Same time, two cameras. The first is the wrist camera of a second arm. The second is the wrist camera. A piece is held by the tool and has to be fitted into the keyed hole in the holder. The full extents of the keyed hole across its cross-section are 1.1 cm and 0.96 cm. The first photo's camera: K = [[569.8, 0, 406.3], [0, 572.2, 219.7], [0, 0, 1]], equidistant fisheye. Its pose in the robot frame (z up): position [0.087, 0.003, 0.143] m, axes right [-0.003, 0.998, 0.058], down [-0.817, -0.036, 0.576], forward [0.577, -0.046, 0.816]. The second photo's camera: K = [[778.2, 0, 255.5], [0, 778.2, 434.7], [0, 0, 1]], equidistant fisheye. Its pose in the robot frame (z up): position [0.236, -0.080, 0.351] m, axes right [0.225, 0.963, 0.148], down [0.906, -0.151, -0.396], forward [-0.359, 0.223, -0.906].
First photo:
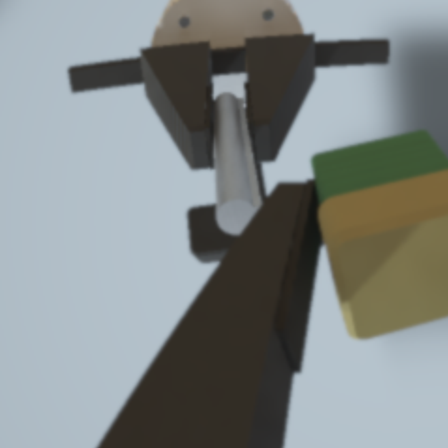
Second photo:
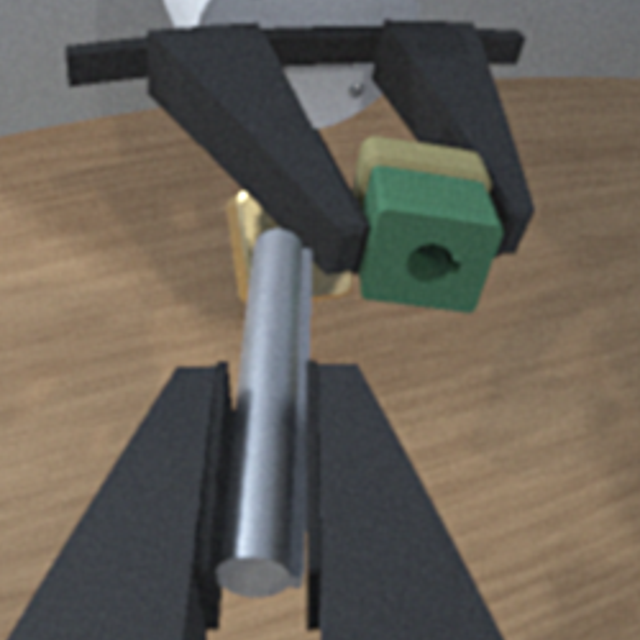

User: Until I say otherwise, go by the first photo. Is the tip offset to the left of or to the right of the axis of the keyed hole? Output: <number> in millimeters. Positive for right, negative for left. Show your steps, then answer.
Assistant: Tip at (236, 217), keyed hole at (376, 187)
Gap along the axis ≈ 7.7 mm
Pushed straight in, it lands at (238, 237)
Its miss has a component of 147.1 px left
Scale that way ≈ 4.83 px/mm
Offset = 147.1 / 4.83 = 30.5 mm
Final answer: -30.5
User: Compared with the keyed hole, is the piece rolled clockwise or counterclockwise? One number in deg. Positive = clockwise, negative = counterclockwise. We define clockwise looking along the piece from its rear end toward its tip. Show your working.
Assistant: Across its tip, its midline runs from (214, 223) to (259, 210)
Matched to the keyed hole, that would run from (214, 223) to (259, 211)
So it's rolled about 1° clockwise
Final answer: 1
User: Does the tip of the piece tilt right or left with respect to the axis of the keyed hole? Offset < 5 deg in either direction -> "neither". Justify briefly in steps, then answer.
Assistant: Tip at (236, 217)
50 mm back along its center line: (228, 128)
If it were straight, that would be at (231, 125)
The difference has a component of 3.9 px left
At about 3.35 px/mm, that's 3.9 / 3.35 = 1.2 mm
Its rear end leans asin(1.2 / 50) = 1° that way, so its tip points right
Final answer: neither
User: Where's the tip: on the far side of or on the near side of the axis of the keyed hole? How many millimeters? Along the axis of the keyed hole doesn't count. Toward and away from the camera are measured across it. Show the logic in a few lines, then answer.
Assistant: Tip at (236, 217), keyed hole at (376, 187)
Gap along the axis ≈ 7.7 mm
Pushed straight in, it lands at (238, 237)
Its miss has a component of 11.9 px to the far side
Scale that way ≈ 4.06 px/mm
Offset = 11.9 / 4.06 = 2.9 mm
Final answer: 2.9 mm to the far side
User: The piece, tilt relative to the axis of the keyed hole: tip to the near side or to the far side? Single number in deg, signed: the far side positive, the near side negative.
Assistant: -1
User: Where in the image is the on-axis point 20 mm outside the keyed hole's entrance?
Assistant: (355, 145)
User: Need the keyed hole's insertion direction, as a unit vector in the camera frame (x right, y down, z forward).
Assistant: [0.29, 0.54, -0.79]
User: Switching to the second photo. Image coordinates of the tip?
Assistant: (278, 250)
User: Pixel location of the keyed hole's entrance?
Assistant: (430, 263)
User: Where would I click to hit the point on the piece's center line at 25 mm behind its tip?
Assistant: (271, 336)
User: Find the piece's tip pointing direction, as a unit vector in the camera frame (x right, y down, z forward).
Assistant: [0.06, -0.72, 0.69]
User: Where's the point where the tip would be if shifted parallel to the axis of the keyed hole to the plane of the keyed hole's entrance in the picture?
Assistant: (279, 227)
